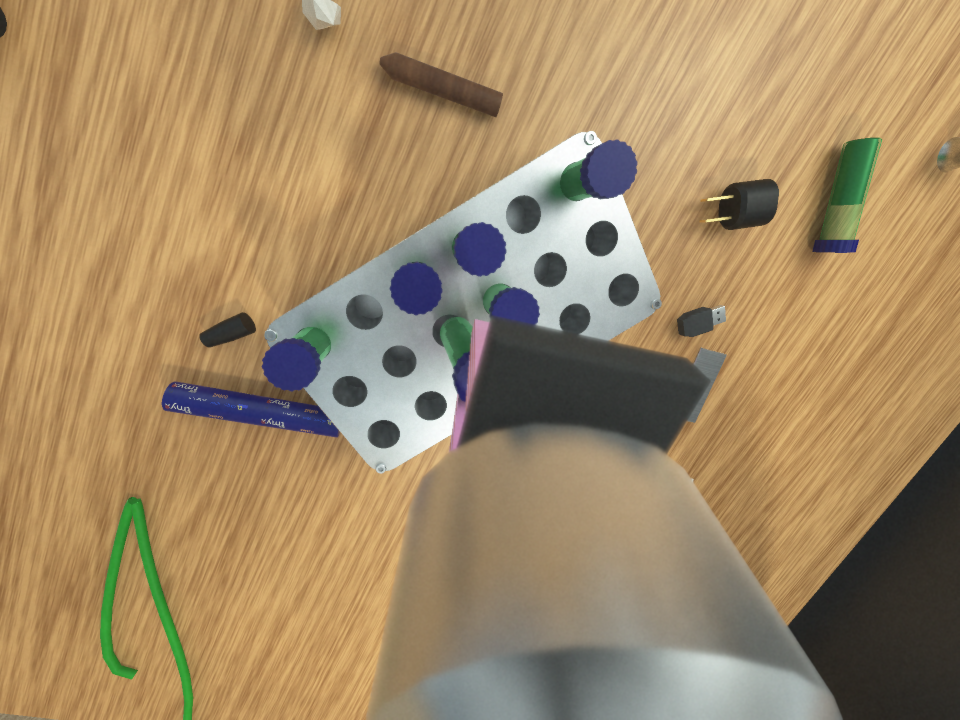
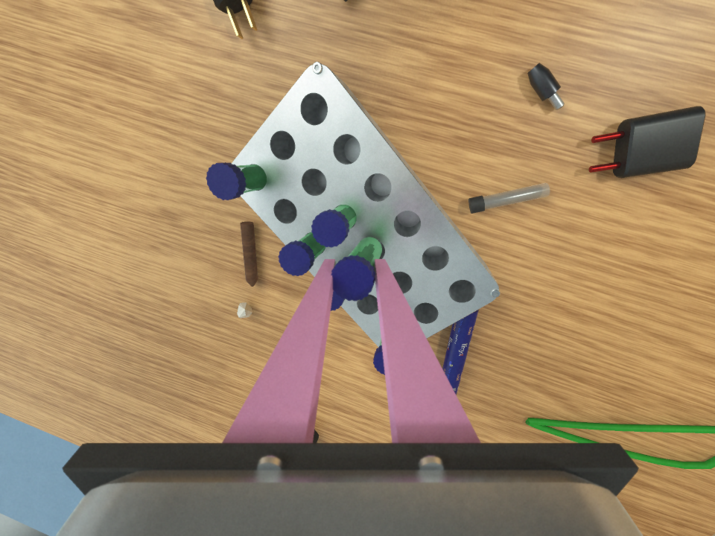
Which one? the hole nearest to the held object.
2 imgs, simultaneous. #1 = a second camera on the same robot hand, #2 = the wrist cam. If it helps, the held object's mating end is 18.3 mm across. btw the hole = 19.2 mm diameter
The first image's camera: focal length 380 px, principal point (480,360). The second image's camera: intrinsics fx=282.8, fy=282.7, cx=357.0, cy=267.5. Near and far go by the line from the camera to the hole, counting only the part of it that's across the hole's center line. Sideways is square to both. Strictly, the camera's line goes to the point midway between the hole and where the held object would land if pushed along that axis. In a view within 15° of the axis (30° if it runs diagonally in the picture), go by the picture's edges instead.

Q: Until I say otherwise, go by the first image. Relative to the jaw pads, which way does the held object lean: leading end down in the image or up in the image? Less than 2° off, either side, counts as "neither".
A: down

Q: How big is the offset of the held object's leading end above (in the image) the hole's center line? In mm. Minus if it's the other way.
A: 0.5

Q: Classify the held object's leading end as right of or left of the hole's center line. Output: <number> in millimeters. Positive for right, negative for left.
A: 3.4

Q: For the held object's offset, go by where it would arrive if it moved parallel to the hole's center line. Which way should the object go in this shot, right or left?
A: It should go left.
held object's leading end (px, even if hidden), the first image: (456,332)
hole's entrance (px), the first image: (449,331)
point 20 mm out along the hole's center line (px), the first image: (452,340)
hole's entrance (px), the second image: (372,250)
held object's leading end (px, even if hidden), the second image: (369,249)
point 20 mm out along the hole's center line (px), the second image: (368,259)
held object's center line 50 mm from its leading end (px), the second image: (358,269)
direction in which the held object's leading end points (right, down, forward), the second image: [0.18, -0.30, 0.94]
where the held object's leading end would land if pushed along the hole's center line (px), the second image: (371,246)
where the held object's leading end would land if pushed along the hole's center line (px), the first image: (455,330)
